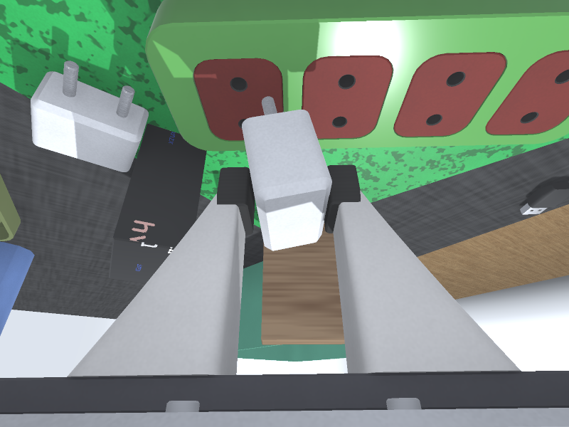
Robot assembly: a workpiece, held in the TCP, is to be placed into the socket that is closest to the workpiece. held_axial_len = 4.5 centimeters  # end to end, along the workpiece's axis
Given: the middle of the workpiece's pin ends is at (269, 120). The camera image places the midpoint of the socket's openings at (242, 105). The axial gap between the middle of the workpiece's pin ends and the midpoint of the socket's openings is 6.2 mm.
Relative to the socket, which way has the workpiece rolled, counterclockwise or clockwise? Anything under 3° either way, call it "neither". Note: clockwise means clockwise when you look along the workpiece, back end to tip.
neither
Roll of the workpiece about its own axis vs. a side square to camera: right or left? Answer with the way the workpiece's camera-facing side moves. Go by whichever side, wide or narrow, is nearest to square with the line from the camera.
Right
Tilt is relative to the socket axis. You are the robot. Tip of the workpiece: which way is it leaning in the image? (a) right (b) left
b
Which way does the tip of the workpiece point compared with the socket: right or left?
Left
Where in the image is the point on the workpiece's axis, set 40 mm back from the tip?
(291, 211)
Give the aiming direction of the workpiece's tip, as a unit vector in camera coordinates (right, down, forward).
[-0.20, -0.85, 0.49]
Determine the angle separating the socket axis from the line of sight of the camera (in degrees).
42°
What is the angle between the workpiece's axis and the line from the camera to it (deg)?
44°
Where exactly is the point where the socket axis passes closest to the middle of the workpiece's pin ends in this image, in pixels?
(241, 117)
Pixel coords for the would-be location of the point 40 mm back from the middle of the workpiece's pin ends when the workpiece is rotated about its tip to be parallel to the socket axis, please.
(267, 213)
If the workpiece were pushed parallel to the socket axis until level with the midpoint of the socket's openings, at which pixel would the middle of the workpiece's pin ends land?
(269, 109)
